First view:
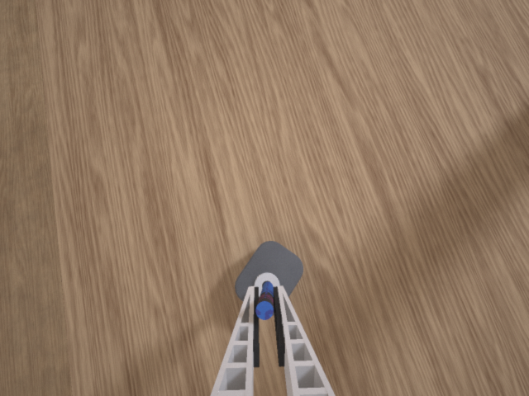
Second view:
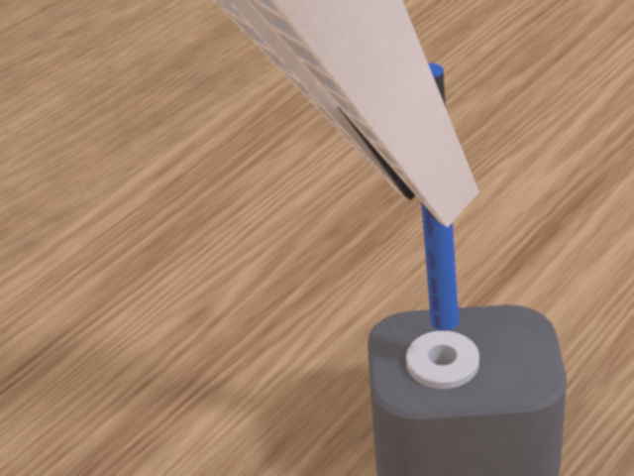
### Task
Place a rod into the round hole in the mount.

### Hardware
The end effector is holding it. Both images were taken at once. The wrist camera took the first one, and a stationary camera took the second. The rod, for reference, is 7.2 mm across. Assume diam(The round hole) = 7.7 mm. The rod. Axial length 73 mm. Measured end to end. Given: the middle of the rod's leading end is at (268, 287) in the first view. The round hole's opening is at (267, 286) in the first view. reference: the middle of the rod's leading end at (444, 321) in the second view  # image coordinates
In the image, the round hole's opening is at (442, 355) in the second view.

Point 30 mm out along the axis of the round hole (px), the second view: (440, 268)
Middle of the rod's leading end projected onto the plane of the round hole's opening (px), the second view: (445, 354)
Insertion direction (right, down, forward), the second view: [0.08, 0.77, 0.63]
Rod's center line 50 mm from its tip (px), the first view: (266, 300)

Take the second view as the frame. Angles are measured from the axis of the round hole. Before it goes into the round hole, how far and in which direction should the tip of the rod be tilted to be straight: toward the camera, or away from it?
2° away from the camera

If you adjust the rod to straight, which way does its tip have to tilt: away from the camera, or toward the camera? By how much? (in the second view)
Away from the camera, 2 degrees
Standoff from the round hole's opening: 0.0119 m
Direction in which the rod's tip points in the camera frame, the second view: [0.12, 0.79, 0.60]

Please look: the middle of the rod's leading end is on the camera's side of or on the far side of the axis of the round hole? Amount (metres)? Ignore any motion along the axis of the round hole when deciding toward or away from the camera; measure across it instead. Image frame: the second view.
Far side, 0.0002 m

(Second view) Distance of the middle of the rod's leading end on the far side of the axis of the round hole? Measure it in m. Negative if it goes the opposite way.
+0.0002
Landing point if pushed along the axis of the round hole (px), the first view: (267, 285)
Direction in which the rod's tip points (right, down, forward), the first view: [0.03, 0.22, 0.98]
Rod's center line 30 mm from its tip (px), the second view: (438, 227)

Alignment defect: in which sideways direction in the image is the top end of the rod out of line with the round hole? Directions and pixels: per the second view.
Left

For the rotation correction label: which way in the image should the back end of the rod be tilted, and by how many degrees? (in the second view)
Right, 2°
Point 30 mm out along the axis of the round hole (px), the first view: (268, 291)

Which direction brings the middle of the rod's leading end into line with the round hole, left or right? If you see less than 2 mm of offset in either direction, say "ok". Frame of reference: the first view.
ok

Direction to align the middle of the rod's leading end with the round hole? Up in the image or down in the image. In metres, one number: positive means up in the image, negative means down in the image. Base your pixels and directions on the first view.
-0.0007

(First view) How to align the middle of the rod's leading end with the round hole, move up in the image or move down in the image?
Down

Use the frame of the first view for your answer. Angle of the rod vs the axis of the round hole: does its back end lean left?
Yes
